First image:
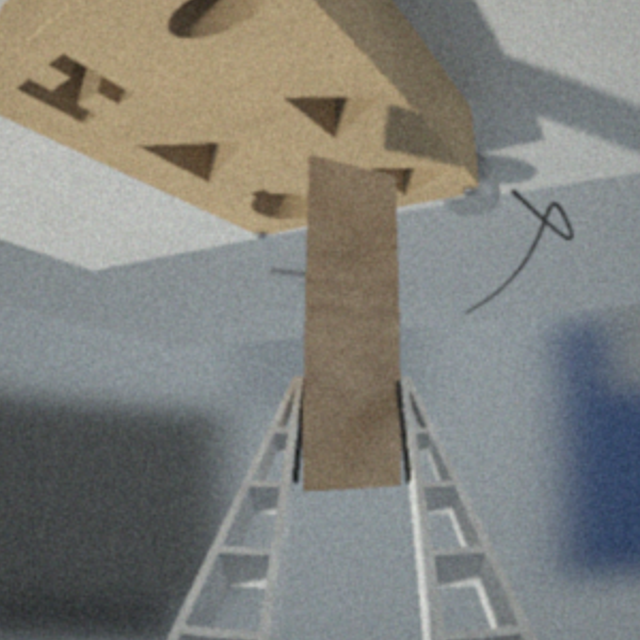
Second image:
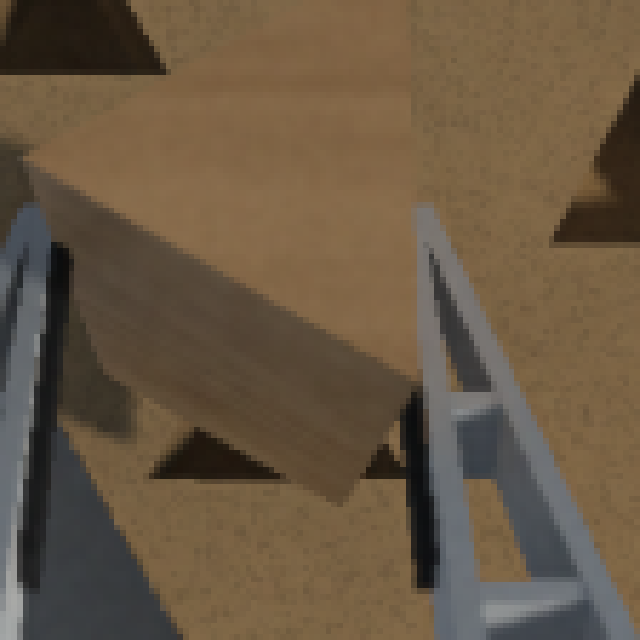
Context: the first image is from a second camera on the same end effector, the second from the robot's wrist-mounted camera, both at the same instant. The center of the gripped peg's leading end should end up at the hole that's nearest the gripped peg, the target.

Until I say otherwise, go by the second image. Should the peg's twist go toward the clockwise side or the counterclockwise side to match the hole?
counterclockwise
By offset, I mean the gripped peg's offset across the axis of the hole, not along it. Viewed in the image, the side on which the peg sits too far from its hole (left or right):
Left
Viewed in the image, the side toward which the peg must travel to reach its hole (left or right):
Right
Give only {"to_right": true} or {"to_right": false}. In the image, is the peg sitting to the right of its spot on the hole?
{"to_right": false}
